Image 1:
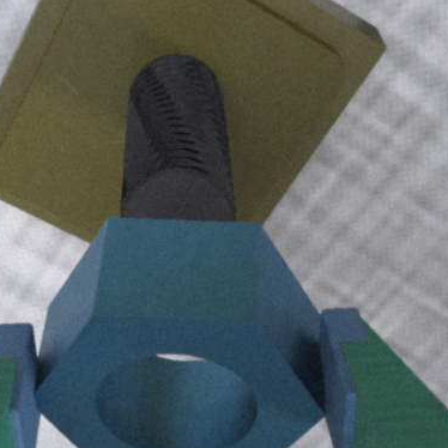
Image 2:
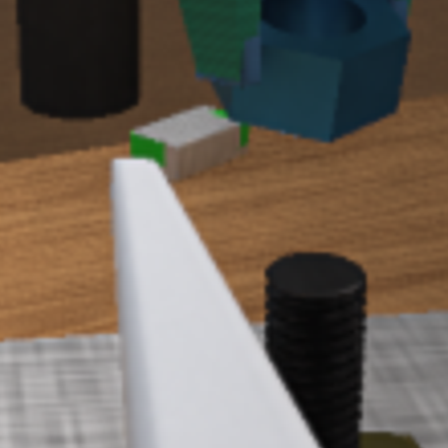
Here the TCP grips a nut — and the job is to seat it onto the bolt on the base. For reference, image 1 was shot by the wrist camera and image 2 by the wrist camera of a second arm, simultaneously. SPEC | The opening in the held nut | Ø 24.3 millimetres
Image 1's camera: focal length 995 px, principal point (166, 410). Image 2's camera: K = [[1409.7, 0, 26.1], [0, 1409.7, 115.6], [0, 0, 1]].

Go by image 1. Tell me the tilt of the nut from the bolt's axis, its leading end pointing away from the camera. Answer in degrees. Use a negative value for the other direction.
-11.9
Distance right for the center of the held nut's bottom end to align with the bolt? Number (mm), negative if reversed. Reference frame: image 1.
-0.9
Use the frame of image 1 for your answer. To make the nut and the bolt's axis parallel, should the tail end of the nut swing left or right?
right
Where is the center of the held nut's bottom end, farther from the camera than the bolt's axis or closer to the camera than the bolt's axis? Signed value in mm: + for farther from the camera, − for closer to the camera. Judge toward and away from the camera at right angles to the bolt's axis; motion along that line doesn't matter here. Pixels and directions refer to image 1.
-7.1
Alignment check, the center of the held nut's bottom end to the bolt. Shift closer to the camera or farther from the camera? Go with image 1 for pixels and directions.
farther
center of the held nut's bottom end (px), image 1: (184, 310)
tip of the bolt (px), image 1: (177, 223)
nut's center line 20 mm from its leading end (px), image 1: (175, 406)
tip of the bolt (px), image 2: (316, 271)
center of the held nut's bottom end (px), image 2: (298, 92)
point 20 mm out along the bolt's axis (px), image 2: (318, 191)
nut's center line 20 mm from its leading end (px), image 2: (310, 14)
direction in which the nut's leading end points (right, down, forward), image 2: [-0.03, 0.86, 0.52]
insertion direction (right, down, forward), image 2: [0.04, 0.95, 0.32]
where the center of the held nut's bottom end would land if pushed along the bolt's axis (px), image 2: (295, 260)
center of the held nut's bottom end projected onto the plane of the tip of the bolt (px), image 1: (181, 191)
